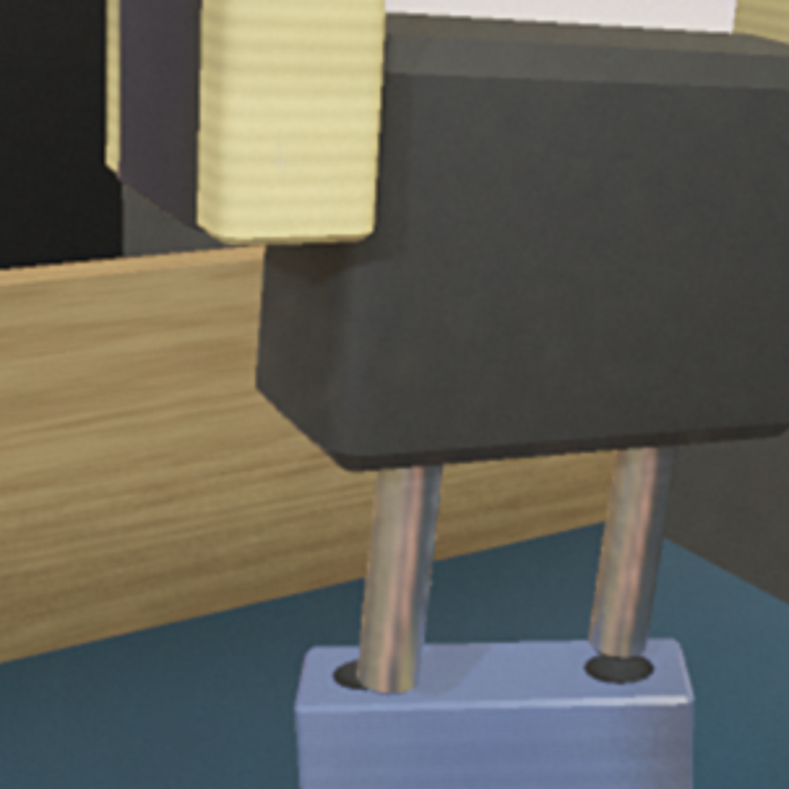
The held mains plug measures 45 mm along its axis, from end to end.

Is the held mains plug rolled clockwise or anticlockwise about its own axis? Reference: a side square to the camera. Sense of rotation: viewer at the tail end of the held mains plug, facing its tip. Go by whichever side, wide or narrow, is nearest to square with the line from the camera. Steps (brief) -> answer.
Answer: Across its tip, its midline runs from (360, 688) to (639, 645)
Square to the camera, that would run from (347, 644) to (665, 687)
So it's rolled about 32° anticlockwise
Final answer: anticlockwise
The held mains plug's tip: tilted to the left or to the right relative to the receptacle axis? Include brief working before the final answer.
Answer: Tip at (506, 666)
30 mm back along its center line: (558, 263)
If it were straight, that would be at (497, 260)
The difference has a component of 61.5 px to the right
At about 15.07 px/mm, that's 61.5 / 15.07 = 4.1 mm
Its tail end leans asin(4.1 / 30) = 8° that way, so its tip points to the left
Final answer: left
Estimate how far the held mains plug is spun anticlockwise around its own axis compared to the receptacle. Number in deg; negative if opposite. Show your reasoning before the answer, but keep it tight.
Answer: Across its tip, its midline runs from (360, 688) to (639, 645)
Matched to the receptacle, that would run from (346, 650) to (664, 681)
So it's rolled about 28° anticlockwise
Final answer: 28
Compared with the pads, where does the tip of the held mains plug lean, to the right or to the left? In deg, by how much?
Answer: 1 degree left
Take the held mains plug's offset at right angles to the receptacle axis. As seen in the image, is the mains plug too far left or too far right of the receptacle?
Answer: Too far right
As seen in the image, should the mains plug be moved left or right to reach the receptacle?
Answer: Left
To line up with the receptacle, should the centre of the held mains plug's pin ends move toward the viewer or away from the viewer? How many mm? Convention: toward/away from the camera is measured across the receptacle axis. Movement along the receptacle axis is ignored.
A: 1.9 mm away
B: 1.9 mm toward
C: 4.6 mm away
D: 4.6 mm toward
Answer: C
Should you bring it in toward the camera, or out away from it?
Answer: Out away from it
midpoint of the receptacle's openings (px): (493, 670)
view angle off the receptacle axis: 63 degrees
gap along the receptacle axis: 2.7 mm
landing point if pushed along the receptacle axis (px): (507, 699)
